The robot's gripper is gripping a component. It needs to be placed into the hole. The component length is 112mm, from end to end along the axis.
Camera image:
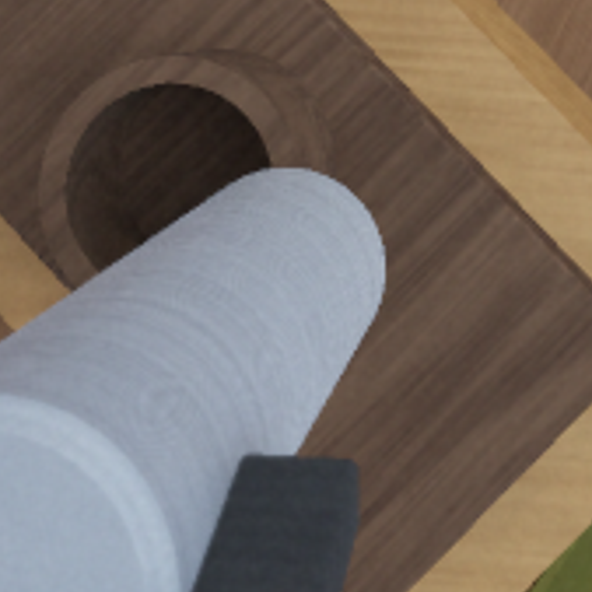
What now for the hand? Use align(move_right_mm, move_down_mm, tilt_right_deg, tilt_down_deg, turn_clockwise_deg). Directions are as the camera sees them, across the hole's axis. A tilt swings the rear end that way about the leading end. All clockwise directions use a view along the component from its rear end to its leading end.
align(-20.1, -10.8, 0, -2, 0)
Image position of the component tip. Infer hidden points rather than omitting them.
[287, 266]
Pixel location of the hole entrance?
[169, 189]
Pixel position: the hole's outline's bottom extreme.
[165, 297]
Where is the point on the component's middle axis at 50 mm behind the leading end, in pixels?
[197, 364]
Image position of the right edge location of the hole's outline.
[273, 189]
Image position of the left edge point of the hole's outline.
[65, 188]
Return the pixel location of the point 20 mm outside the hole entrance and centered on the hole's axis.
[128, 207]
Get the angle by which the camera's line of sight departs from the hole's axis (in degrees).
18 deg
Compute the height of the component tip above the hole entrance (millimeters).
5.7 mm
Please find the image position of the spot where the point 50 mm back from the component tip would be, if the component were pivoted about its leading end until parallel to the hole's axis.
[197, 345]
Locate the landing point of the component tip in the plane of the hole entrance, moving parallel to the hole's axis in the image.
[295, 260]
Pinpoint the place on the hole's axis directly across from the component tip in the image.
[158, 194]
